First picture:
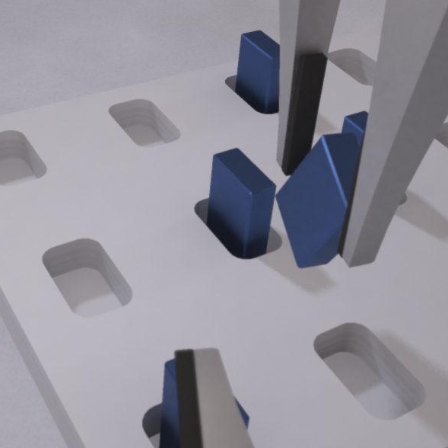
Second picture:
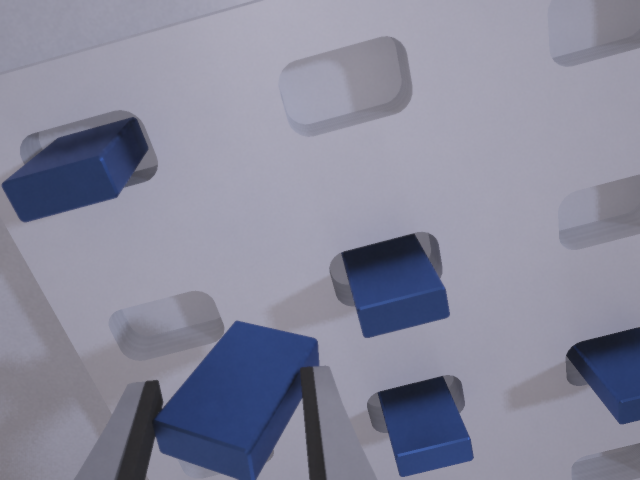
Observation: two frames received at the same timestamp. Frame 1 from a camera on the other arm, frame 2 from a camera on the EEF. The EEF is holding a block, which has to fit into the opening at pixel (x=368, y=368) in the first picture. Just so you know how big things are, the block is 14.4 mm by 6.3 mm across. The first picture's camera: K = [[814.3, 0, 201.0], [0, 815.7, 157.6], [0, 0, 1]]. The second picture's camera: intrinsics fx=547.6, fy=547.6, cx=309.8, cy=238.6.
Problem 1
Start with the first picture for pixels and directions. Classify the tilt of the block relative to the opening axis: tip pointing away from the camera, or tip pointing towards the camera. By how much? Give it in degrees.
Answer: Away, 21°
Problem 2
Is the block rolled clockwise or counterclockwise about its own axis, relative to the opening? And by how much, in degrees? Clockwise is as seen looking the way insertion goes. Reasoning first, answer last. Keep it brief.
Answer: Across its tip, its midline runs from (289, 192) to (313, 267)
Matched to the opening, that would run from (282, 194) to (320, 265)
So it's rolled about 11° clockwise
Answer: Clockwise, 11°
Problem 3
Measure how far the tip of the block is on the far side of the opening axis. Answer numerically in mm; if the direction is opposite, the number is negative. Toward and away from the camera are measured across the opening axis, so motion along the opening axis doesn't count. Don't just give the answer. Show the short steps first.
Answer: The first picture: tip at (301, 229), opening at (368, 368)
The second picture: tip at (277, 343), opening at (167, 326)
Let g be the gap along the axis, d the offset away from the first picture's camera, and s the offset to the right in the first picture
s ≈ -16.6 mm
In the first picture it looks 19.2 mm out along the axis: 0.67 g + 0.74 d + 0.06 s = 19.2
In the second picture it looks 17.0 mm across the axis (right is positive): 0.97 d - 0.24 s = 17.0
Solving: g = 15.3 mm, d = 13.4 mm
Answer: 13.4
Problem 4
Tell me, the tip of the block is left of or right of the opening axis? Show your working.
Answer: Tip at (301, 229), opening at (368, 368)
Gap along the axis ≈ 15.4 mm
Pushed straight in, it lands at (289, 291)
Its miss has a component of 94.1 px left
Scale that way ≈ 5.68 px/mm
Offset = 94.1 / 5.68 = 16.6 mm
Answer: Left
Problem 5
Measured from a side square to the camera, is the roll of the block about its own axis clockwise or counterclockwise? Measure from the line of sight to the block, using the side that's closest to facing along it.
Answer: Clockwise
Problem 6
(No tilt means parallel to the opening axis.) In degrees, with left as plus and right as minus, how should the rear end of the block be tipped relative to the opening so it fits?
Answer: +18°
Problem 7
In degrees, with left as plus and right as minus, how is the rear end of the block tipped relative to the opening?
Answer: -18°
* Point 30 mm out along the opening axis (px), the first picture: (406, 236)
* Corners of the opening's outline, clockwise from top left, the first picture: (305, 340), (358, 317), (435, 398), (380, 427)
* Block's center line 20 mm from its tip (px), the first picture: (347, 178)
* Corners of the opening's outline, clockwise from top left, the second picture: (102, 314), (208, 286), (229, 338), (128, 364)
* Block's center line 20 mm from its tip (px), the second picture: (209, 440)
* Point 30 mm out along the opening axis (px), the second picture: (131, 455)
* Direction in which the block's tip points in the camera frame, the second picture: [0.38, -0.47, 0.79]
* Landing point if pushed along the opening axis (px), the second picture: (275, 291)
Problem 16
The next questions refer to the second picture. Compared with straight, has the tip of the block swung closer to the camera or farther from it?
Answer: closer
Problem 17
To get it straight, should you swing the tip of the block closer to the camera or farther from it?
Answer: farther
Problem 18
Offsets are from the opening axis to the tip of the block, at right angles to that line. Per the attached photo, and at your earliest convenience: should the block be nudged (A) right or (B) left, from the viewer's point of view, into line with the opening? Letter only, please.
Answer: B
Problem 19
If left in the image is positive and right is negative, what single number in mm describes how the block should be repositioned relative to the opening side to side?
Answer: +18.7 mm
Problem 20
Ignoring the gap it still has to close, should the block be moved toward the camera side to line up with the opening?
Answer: No
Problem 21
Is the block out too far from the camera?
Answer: No
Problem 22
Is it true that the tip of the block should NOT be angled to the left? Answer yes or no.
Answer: no
